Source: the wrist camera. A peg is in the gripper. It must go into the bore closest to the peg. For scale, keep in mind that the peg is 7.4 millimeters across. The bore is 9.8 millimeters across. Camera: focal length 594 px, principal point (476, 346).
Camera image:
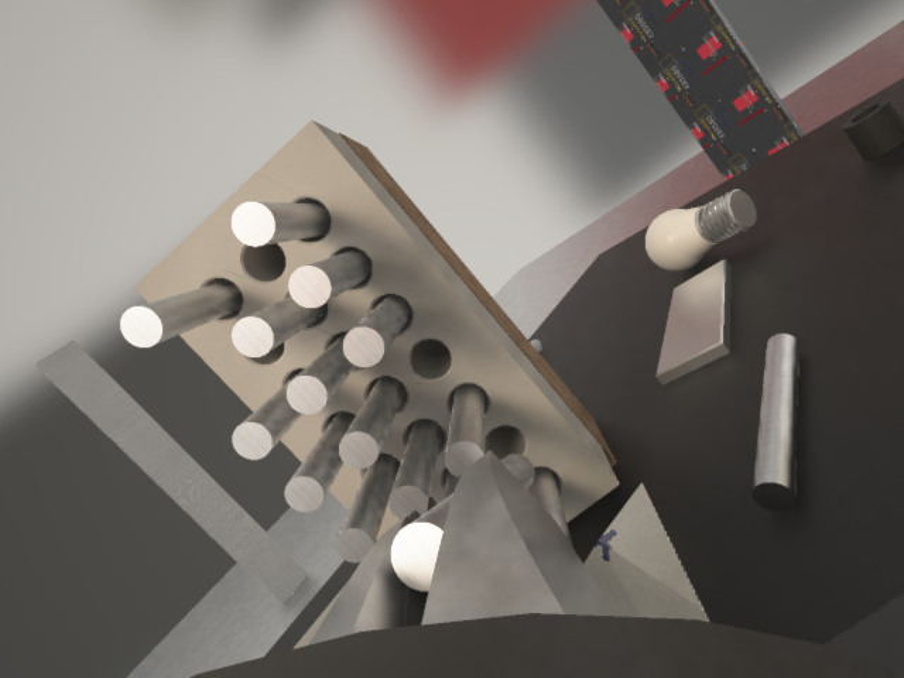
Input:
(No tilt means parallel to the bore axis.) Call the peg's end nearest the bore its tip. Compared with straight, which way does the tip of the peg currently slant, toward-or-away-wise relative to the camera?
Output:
Away from the camera

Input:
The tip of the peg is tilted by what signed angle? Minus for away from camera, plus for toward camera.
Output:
-17°

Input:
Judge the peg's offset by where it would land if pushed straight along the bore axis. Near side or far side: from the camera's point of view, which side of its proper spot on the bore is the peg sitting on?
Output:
Near side

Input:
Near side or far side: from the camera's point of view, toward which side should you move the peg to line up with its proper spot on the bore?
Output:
Far side

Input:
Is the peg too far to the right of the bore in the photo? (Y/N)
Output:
Y

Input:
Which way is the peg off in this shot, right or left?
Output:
It's off to the right.

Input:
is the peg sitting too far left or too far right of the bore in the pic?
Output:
too far right

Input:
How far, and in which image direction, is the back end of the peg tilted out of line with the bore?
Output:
12° to the left
